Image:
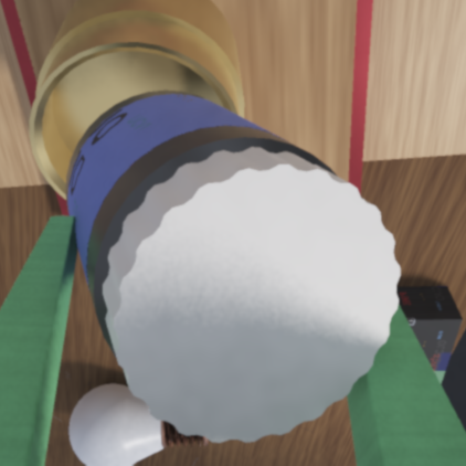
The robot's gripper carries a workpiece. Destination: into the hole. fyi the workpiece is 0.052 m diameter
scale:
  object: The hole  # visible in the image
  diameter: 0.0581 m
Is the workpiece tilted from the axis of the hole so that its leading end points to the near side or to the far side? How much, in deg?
20.0° to the far side
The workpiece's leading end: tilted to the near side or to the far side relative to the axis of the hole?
far side
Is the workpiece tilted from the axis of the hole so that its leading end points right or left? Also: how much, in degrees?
13.1° left
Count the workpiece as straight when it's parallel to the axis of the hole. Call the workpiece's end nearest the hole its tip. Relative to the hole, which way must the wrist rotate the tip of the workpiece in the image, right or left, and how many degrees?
Right, 13.1 degrees
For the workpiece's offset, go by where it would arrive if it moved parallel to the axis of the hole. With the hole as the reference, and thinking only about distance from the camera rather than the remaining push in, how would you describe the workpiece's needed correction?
Further from the camera
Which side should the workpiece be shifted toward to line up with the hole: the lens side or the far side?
the far side
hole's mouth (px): (136, 143)
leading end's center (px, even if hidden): (163, 185)
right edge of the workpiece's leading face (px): (245, 189)
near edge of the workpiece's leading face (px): (165, 97)
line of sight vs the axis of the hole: 31.3°
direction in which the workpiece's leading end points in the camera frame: [-0.29, -0.30, 0.91]
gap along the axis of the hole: 27.1 mm
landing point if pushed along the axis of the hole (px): (166, 135)
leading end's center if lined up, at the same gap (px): (129, 194)
